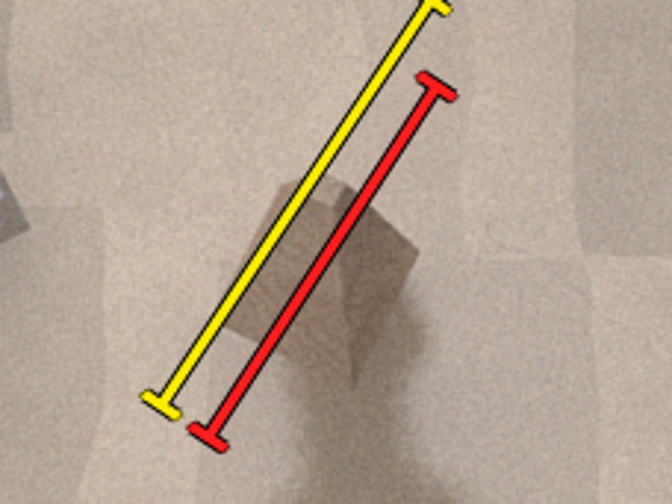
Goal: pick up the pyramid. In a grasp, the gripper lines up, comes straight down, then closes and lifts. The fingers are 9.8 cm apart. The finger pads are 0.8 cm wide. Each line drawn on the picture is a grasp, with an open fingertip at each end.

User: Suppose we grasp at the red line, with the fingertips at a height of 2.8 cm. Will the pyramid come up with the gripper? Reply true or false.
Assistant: true
